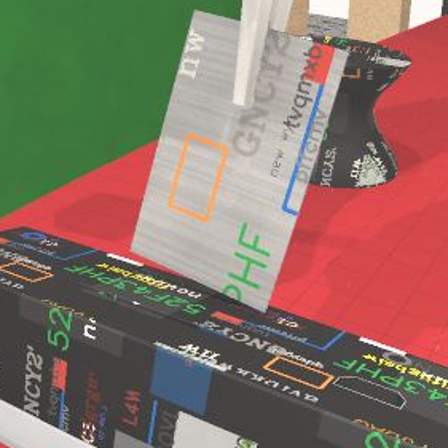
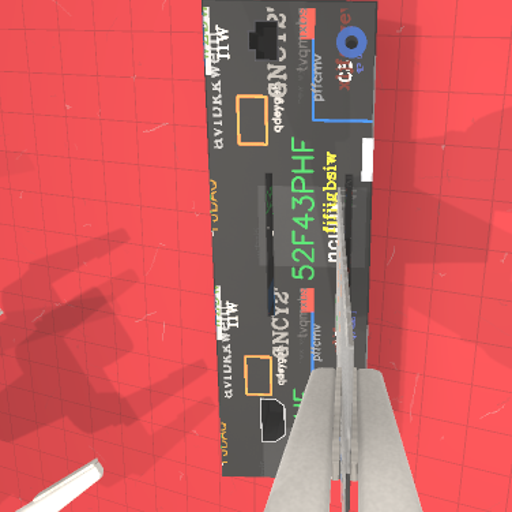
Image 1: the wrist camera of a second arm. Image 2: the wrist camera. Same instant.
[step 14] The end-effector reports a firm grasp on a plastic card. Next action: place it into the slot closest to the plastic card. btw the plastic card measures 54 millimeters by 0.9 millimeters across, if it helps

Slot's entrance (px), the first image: (193, 288)
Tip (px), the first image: (194, 280)
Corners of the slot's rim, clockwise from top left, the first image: (125, 267), (129, 266), (266, 312), (264, 313)
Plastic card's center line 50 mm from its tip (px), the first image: (237, 136)
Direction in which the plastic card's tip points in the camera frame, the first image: [-0.25, 0.88, 0.39]
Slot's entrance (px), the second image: (347, 248)
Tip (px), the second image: (337, 257)
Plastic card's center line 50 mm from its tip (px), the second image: (342, 346)
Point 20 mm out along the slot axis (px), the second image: (347, 269)
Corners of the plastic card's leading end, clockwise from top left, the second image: (337, 190), (340, 190), (338, 318), (335, 318)
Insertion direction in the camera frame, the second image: [0.01, -0.21, 0.98]
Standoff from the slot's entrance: 4 mm
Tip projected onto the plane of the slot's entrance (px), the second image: (338, 253)
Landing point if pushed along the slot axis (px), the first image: (192, 292)
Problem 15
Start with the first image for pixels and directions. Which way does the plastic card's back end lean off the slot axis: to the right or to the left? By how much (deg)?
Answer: Right, 7.1°
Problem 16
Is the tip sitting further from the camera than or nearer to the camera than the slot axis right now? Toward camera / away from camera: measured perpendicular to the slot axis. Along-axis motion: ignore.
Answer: Nearer
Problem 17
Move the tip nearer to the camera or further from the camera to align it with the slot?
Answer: Further
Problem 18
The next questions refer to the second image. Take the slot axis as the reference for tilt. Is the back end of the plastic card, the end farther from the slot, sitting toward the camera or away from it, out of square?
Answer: Away from it
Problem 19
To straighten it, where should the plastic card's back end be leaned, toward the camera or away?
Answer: It should be leaned toward the camera.
